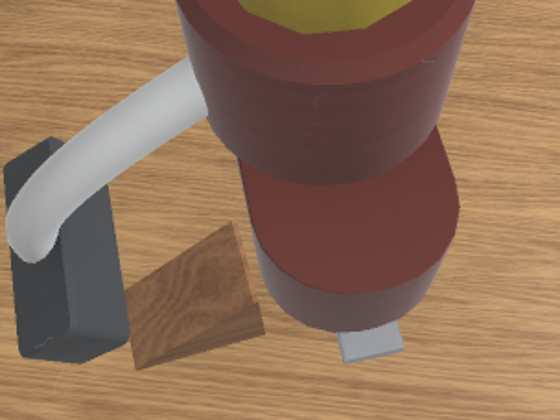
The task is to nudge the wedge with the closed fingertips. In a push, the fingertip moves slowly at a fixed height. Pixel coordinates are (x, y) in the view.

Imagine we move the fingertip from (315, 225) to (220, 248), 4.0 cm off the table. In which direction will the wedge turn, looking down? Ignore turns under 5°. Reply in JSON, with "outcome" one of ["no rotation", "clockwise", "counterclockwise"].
{"outcome": "counterclockwise"}
